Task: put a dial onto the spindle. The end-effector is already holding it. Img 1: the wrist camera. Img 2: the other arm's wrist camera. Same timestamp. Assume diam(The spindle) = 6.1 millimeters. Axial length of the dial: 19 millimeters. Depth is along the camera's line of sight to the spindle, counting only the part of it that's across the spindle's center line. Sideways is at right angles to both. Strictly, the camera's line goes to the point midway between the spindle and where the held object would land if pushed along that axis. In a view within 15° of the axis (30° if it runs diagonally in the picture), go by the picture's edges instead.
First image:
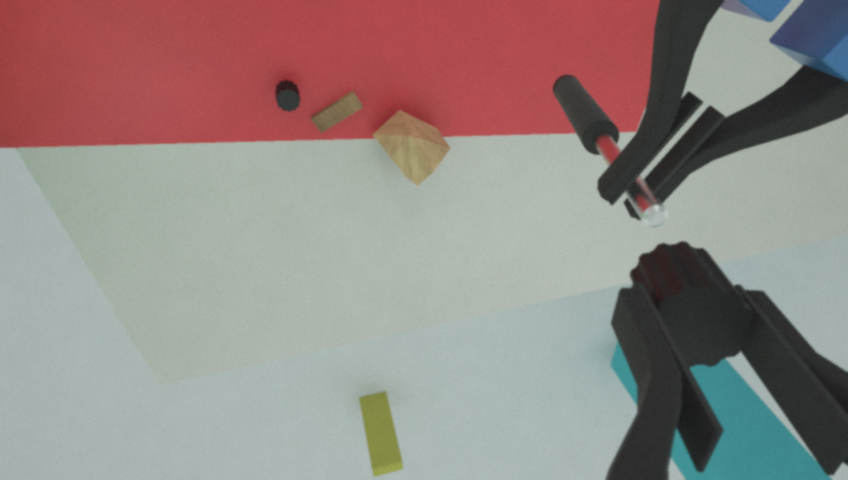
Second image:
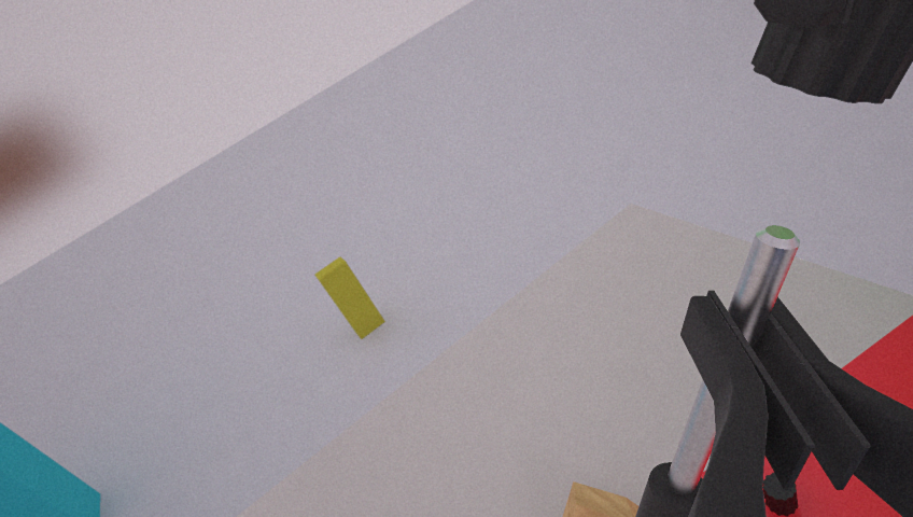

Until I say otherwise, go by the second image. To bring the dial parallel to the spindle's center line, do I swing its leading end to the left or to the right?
Right
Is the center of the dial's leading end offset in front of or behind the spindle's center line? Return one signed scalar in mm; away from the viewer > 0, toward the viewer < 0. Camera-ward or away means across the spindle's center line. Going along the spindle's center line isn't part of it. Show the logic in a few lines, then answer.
The second image: leading end at (818, 79), spindle at (780, 232)
The first image: leading end at (672, 278), spindle at (656, 218)
Let g be the gap along the axis, d the offset away from the second image's camera, and s the offset to the right in the second image
s ≈ -2.5 mm
In the second image it looks 20.9 mm out along the axis: 0.89 g + 0.46 d + 0.01 s = 20.9
In the first image it looks -4.1 mm across the axis (right is positive): -0.97 d + 0.23 s = -4.1
Solving: g = 21.6 mm, d = 3.6 mm
=> +3.6
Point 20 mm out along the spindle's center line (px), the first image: (684, 259)
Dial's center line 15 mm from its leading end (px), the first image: (693, 316)
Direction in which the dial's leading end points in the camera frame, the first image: [0.17, -0.40, 0.90]
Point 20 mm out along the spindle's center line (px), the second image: (831, 102)
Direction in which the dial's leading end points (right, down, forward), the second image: [-0.10, 0.80, 0.59]
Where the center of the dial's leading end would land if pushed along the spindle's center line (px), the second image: (766, 217)
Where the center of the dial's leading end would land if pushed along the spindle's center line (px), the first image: (644, 231)
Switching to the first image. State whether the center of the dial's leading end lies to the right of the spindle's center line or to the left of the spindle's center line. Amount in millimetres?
Left, 4.1 mm
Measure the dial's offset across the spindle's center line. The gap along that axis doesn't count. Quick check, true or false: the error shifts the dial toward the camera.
False
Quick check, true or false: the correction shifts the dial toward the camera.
True
